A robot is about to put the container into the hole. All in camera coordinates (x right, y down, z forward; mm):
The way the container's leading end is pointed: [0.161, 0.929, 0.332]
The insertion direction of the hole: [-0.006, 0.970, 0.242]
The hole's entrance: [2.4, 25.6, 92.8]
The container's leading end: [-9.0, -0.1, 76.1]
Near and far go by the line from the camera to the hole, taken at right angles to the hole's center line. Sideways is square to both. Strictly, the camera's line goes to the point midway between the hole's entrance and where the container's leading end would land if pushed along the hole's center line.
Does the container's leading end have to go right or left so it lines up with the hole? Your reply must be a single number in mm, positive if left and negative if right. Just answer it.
-11.9
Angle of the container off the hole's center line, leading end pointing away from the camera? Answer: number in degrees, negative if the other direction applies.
5
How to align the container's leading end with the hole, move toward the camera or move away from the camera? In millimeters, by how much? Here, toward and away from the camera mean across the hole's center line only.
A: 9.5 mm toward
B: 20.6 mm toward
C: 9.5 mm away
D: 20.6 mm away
C
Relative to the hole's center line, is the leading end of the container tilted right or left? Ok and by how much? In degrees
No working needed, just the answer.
Right, 10°
